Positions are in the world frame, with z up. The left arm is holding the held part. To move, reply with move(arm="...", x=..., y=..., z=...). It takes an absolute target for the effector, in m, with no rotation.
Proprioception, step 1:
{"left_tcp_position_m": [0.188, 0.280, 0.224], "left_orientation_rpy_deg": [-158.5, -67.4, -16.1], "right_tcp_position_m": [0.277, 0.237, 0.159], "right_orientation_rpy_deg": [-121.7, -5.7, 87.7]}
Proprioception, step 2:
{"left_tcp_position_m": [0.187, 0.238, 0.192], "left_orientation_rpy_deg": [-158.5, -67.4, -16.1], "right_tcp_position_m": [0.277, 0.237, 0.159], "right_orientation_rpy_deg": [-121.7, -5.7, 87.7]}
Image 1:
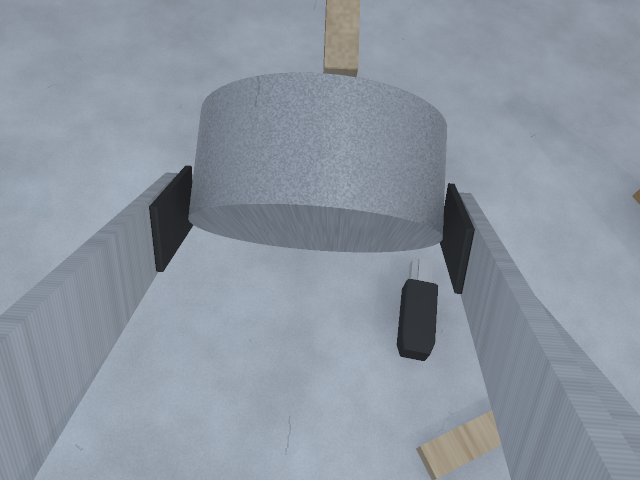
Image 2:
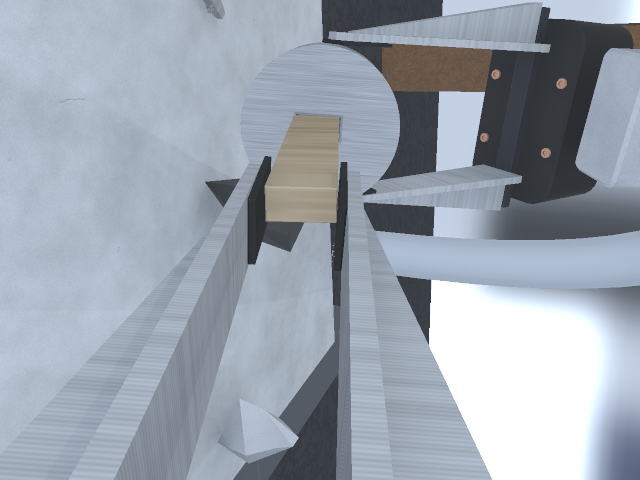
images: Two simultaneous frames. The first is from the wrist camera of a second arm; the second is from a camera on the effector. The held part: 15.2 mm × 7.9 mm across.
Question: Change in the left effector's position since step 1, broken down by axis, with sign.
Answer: [-0.001, -0.042, -0.032]
